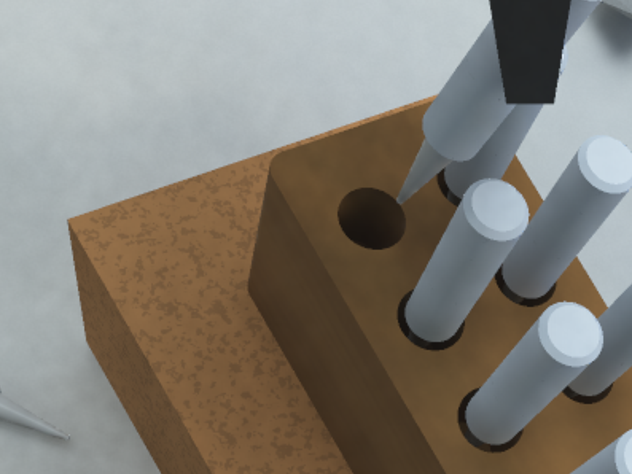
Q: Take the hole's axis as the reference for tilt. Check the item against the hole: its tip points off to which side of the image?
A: Left
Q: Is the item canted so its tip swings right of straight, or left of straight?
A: Left
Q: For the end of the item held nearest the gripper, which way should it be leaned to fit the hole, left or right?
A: left
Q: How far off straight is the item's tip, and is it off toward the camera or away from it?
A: 6°, toward the camera
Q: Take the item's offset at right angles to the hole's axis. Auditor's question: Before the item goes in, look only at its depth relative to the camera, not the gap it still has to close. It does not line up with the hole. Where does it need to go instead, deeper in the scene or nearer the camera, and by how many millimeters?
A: Nearer the camera, 1.2 mm
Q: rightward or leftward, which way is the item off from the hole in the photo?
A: rightward
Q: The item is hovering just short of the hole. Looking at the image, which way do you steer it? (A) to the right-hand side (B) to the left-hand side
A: B
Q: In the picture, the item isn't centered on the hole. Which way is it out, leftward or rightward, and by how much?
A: Rightward, 3.3 mm
